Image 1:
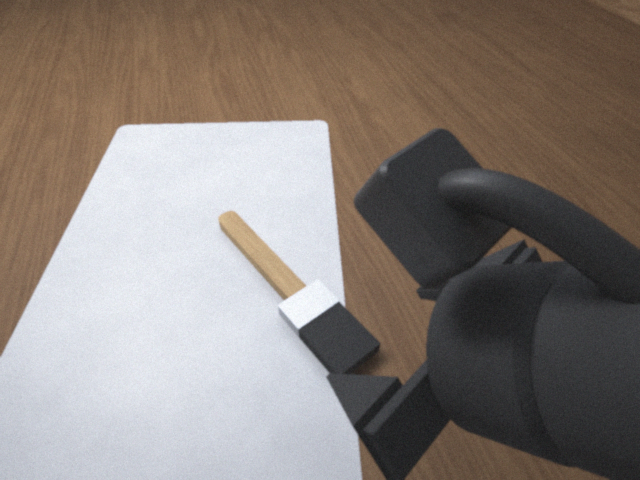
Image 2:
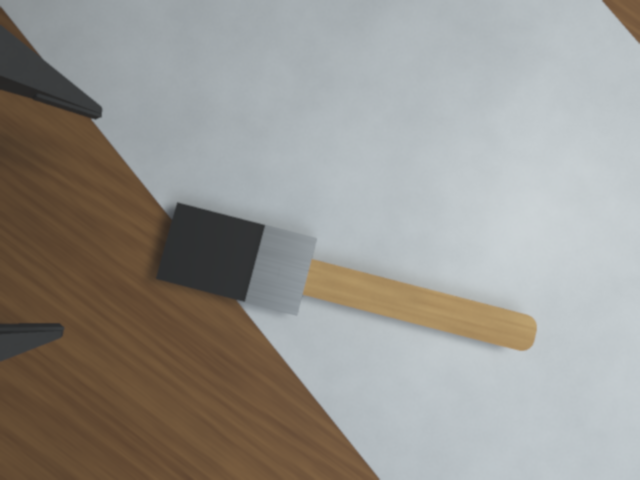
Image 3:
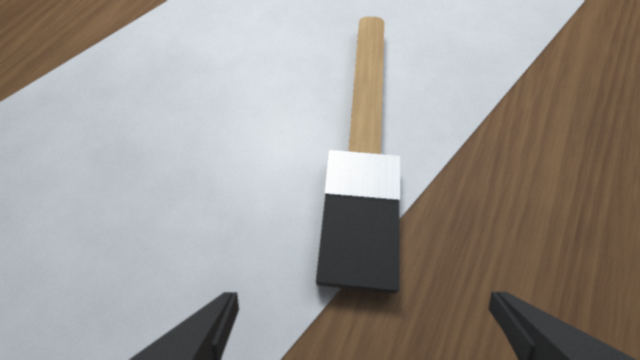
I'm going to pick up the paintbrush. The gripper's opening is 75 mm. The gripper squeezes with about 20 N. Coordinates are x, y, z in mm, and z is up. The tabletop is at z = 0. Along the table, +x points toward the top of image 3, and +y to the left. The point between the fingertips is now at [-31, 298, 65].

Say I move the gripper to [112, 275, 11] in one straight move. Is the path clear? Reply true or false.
true

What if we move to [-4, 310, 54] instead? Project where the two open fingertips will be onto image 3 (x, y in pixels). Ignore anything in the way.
[223, 227] and [426, 225]
